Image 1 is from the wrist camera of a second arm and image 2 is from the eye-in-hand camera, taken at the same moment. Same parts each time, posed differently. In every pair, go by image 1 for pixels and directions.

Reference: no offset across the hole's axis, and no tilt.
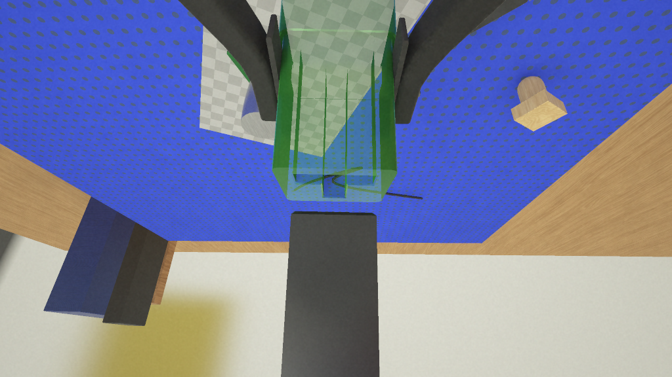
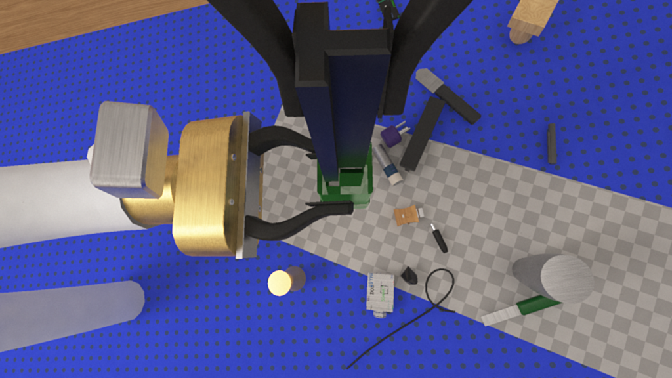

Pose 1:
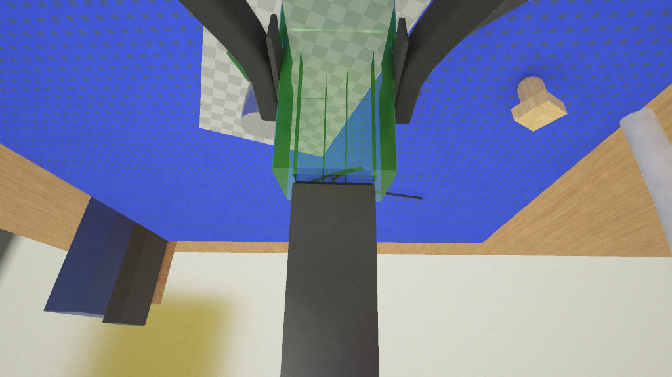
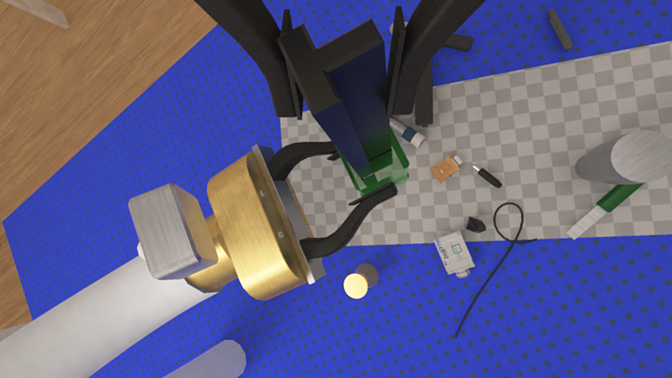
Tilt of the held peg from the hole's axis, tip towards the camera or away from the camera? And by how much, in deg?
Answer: 0°
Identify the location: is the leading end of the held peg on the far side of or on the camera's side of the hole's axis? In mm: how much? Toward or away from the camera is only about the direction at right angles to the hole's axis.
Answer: 0.0 mm
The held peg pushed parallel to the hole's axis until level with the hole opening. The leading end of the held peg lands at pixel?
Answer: (333, 187)
